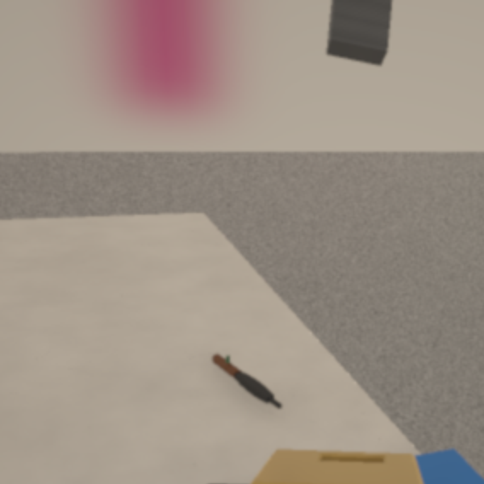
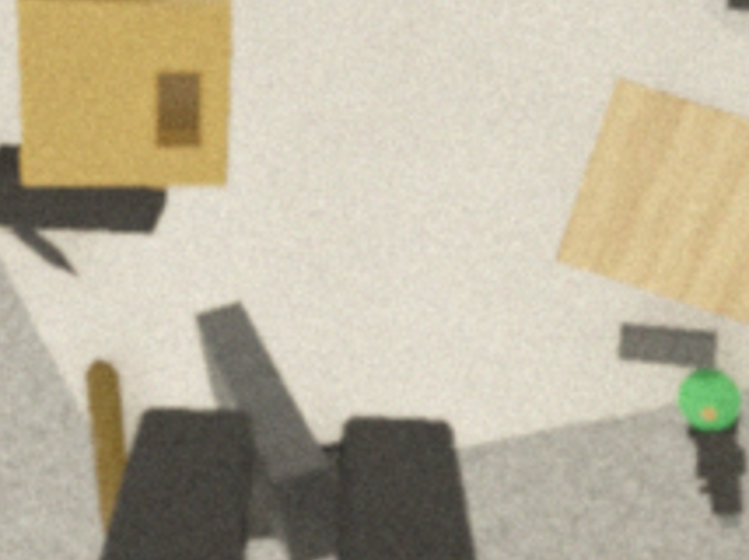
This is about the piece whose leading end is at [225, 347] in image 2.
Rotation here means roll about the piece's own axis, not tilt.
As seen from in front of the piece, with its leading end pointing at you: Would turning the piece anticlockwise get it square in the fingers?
yes

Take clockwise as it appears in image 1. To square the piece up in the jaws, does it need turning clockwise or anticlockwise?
anticlockwise

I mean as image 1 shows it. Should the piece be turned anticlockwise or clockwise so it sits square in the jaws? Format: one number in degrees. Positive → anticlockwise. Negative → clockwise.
11
